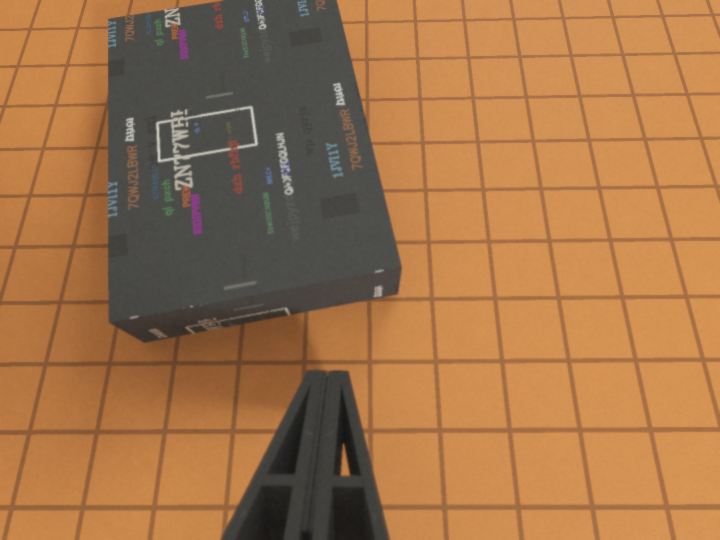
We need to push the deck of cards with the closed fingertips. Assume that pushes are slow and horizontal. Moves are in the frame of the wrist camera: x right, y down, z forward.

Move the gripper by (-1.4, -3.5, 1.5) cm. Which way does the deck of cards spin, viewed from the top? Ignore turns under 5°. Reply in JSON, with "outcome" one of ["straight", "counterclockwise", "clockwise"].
{"outcome": "straight"}

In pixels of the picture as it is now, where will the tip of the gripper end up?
(278, 250)

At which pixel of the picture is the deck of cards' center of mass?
(245, 149)

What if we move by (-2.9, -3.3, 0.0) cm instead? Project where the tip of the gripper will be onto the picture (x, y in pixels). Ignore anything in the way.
(203, 258)
